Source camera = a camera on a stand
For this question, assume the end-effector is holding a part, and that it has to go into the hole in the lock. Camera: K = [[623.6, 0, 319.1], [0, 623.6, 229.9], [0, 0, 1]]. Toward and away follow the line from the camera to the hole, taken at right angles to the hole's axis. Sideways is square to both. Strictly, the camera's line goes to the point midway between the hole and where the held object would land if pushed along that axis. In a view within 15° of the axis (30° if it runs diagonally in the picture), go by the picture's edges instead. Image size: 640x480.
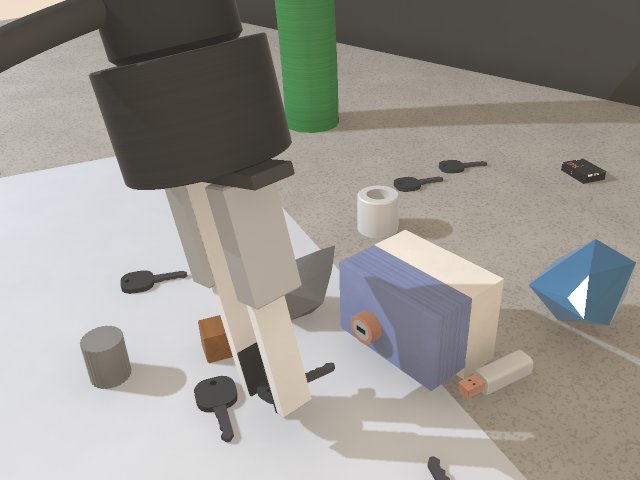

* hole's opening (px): (360, 330)
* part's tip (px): (333, 365)
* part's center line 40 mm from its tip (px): (274, 391)
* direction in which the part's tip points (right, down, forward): [0.79, -0.22, 0.57]
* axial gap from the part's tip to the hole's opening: 22.1 mm
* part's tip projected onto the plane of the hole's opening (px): (362, 347)
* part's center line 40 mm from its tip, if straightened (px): (275, 400)

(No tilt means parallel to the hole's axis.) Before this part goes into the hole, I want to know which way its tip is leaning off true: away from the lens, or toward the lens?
Away from the lens

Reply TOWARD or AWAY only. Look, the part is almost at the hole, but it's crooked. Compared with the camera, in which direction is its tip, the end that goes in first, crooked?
AWAY

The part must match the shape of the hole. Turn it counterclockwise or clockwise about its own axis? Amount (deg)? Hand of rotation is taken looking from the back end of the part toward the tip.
Can't tell exactly from this view: somewhere between 31° clockwise and 7° counterclockwise. I'd look again from closer, or from another side.

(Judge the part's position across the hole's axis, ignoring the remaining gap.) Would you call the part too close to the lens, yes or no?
No

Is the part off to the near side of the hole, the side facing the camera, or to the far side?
far

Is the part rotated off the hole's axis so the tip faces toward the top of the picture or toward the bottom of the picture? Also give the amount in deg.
down, 6°
